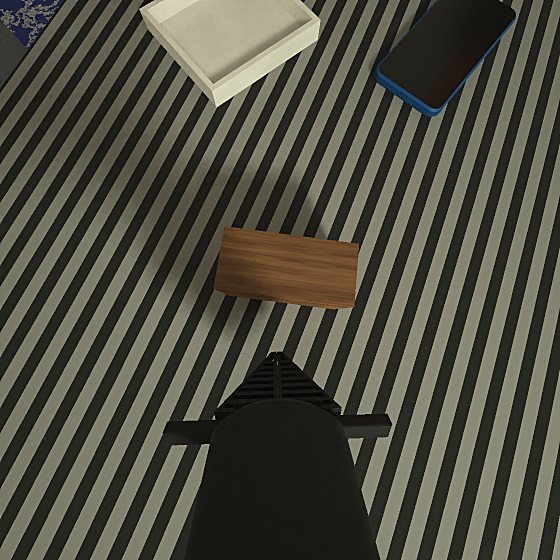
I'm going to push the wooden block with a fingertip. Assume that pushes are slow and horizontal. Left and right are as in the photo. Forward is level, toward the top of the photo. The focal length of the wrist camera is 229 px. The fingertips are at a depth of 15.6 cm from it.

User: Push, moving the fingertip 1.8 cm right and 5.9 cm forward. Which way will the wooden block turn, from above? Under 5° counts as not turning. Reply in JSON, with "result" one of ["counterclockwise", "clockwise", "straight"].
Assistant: {"result": "counterclockwise"}

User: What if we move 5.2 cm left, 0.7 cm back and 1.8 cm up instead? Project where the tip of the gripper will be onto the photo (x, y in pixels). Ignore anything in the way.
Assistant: (189, 372)

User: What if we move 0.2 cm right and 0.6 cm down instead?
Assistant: (279, 352)

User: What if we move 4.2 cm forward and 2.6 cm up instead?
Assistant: (277, 288)
